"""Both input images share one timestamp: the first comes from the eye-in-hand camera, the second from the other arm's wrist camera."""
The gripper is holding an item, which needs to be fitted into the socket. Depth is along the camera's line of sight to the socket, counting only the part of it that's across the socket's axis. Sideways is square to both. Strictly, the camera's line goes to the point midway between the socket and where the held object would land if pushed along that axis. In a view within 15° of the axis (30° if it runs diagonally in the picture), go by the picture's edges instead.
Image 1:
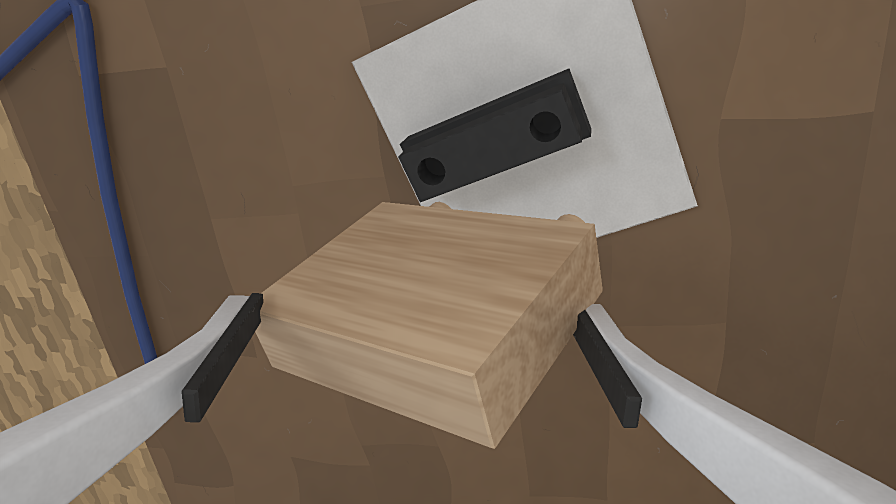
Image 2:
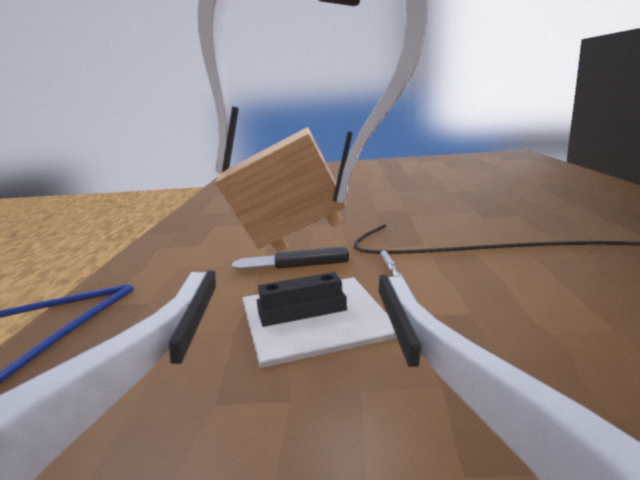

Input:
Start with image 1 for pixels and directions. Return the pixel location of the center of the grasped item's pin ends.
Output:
[504, 221]

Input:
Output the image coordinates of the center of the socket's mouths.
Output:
[486, 150]

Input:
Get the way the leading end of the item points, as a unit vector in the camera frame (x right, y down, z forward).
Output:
[0.55, -0.52, 0.65]

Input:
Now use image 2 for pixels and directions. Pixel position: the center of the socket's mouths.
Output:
[299, 282]

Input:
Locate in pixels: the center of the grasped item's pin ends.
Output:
[309, 236]

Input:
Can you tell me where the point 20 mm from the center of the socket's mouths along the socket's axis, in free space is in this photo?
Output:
[297, 254]

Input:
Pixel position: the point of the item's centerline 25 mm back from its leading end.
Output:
[289, 202]

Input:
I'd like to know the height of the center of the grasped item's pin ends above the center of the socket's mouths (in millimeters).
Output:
35.3

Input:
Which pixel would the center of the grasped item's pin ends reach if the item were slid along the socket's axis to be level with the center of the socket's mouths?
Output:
[313, 287]

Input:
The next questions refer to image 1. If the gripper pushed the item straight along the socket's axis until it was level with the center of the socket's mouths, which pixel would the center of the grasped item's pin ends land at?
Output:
[519, 177]

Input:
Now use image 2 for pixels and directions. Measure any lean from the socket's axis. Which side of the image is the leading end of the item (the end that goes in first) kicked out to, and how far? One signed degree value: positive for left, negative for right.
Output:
-24°

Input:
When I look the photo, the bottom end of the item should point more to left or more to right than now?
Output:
left

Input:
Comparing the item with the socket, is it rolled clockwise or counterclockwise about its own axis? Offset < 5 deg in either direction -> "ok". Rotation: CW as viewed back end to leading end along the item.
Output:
clockwise

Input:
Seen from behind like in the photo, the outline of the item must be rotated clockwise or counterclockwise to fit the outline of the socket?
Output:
counterclockwise

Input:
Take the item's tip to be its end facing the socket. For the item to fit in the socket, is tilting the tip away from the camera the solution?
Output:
No

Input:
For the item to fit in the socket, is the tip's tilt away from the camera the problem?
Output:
Yes

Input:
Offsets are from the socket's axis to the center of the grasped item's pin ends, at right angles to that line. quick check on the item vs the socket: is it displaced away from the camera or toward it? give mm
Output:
toward the camera, 10.0 mm

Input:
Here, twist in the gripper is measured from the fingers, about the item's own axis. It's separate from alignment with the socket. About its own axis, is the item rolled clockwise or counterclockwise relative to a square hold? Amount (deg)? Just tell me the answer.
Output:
19 deg counterclockwise
